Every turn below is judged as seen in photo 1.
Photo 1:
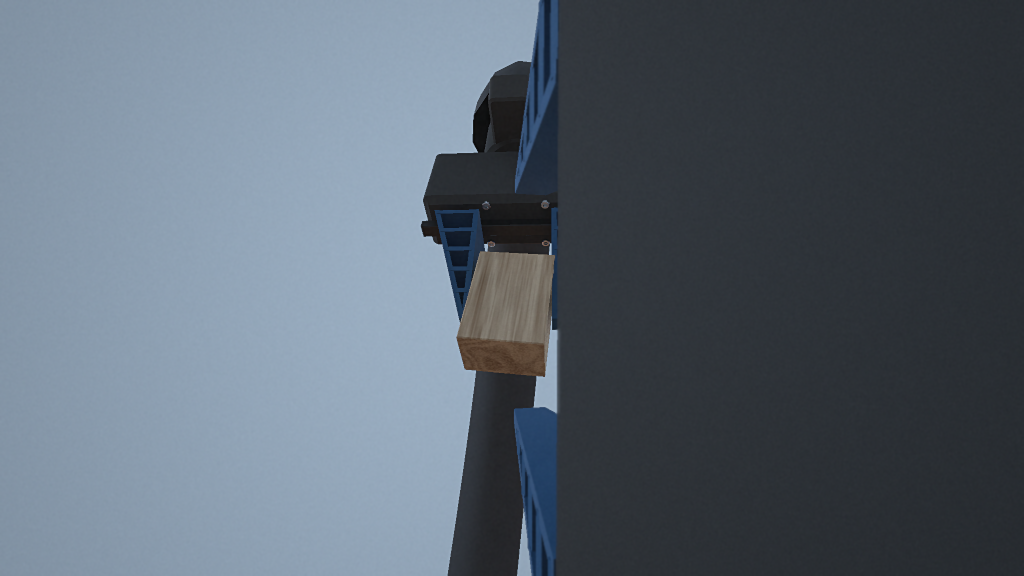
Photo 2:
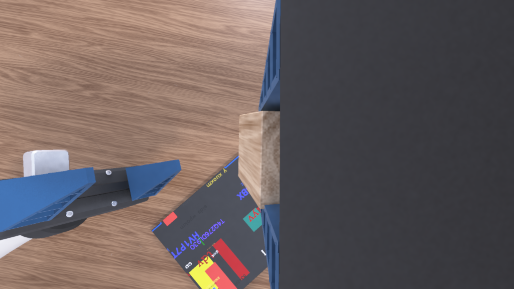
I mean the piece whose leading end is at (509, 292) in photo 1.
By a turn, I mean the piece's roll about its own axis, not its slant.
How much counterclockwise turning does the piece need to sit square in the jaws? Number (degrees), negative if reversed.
5
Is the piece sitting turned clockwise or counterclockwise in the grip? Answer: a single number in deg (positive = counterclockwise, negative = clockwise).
-5
